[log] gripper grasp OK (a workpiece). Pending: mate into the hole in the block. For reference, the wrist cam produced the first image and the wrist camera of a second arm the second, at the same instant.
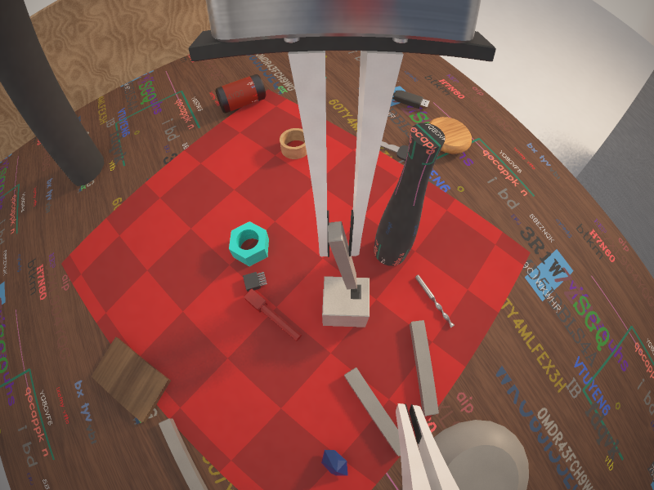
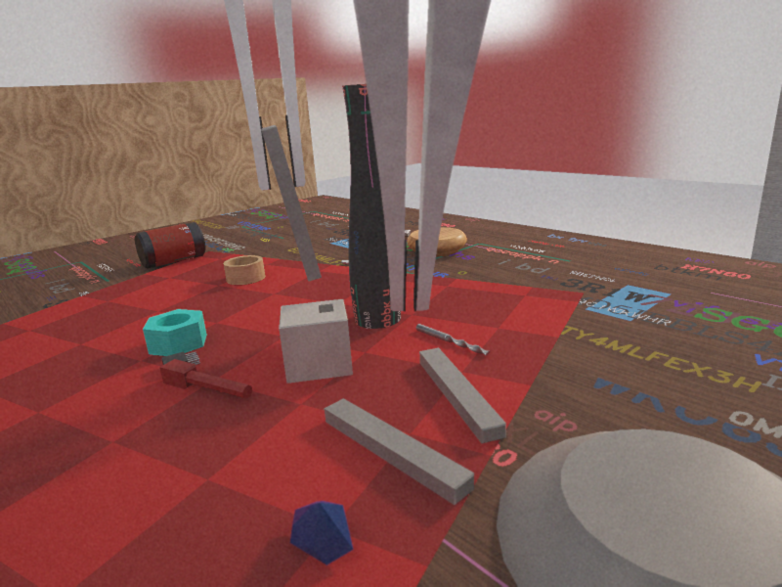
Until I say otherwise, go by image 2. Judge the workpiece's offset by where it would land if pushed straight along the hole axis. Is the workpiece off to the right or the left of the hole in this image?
The left
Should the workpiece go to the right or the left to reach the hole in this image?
The right
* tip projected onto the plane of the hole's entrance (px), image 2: (317, 308)
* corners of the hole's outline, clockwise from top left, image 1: (350, 284), (361, 284), (361, 299), (350, 299)
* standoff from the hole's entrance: 0.0186 m
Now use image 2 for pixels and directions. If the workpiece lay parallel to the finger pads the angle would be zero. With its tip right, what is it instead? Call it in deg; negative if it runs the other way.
10
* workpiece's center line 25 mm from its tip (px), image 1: (347, 269)
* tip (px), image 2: (314, 276)
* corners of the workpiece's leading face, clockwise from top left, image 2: (307, 275), (318, 271), (320, 277), (309, 281)
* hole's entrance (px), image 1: (356, 291)
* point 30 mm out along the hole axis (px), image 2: (320, 255)
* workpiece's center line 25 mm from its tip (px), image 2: (300, 232)
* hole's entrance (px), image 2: (326, 308)
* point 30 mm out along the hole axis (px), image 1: (359, 276)
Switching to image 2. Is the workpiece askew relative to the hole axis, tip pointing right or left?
right
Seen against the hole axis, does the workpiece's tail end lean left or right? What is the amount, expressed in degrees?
10 degrees left
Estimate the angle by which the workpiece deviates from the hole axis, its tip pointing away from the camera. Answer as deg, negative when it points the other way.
2
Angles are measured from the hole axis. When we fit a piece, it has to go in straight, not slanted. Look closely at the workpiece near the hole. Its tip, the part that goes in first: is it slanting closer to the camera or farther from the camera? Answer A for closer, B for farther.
B
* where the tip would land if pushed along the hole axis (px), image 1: (350, 290)
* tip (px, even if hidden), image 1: (351, 281)
